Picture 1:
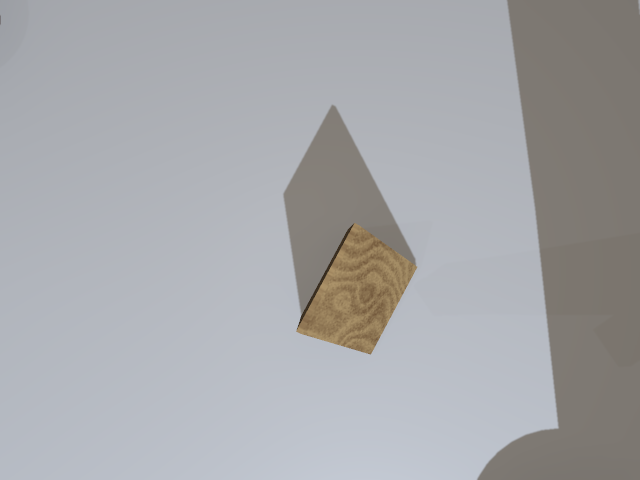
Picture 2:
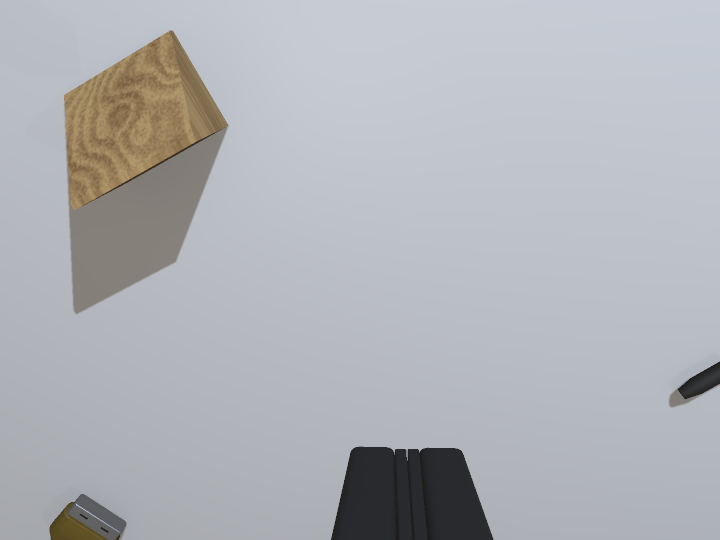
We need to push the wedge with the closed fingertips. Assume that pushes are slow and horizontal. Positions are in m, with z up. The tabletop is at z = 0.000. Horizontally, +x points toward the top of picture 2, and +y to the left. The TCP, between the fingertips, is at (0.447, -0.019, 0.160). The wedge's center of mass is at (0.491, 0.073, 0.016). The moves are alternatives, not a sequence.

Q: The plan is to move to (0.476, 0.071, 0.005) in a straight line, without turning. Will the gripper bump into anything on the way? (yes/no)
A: yes

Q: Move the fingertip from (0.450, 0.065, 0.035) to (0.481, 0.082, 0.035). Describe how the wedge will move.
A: It slides, and turns clockwise by about 30° (seen from above).

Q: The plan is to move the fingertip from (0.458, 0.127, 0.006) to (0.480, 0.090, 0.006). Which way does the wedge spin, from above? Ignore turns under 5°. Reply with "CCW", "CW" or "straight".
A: straight

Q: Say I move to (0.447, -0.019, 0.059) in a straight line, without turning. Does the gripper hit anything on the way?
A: No

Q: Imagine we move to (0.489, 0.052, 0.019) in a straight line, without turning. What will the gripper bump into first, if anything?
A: The wedge
